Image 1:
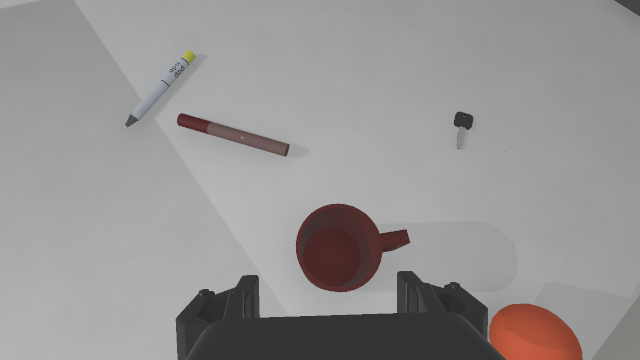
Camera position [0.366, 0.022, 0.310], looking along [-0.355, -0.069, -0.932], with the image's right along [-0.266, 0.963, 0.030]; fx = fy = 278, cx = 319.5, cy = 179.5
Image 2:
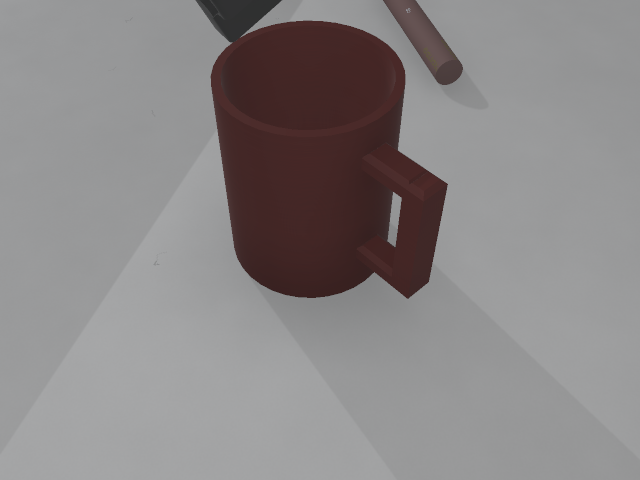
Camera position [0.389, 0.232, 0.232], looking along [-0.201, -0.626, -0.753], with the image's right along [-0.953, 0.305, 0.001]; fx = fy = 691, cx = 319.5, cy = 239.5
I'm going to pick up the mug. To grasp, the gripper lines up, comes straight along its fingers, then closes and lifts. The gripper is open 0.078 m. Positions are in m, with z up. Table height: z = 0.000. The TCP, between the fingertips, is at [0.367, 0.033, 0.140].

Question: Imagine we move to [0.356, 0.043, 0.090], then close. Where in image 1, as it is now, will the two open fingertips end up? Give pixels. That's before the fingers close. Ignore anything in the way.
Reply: [289, 283] and [393, 280]

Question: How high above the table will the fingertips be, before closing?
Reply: 0.090 m

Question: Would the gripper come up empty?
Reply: Yes.
